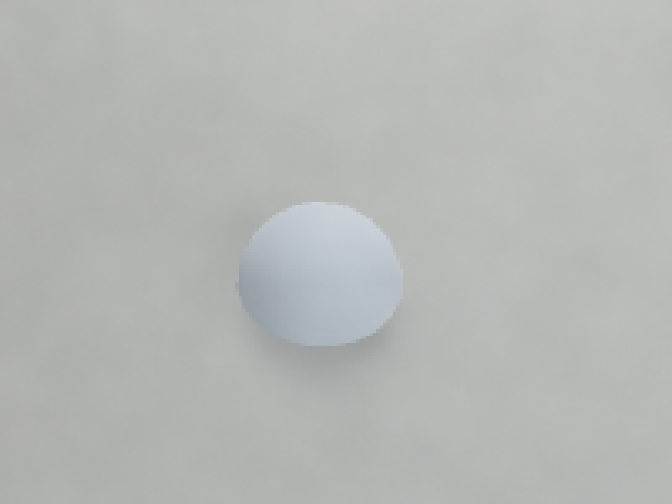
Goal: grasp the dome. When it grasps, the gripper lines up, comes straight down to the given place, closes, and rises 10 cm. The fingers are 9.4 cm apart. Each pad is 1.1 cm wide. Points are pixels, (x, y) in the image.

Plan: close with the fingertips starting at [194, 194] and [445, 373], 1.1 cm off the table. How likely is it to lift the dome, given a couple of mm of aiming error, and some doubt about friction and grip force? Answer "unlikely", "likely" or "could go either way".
could go either way
